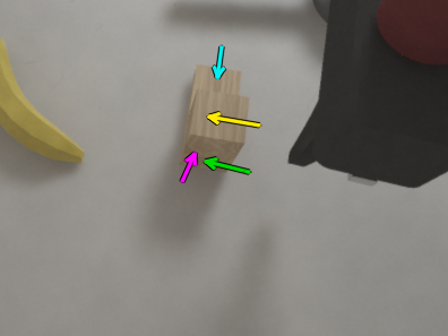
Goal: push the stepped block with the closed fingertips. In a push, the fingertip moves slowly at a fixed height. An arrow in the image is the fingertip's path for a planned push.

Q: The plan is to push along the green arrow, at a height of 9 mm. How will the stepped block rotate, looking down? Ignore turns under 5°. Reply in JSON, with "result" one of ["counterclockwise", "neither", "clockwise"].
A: {"result": "clockwise"}

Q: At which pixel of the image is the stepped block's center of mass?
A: (212, 122)

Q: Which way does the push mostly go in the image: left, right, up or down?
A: left

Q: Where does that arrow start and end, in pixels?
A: From (248, 171) to (206, 161)
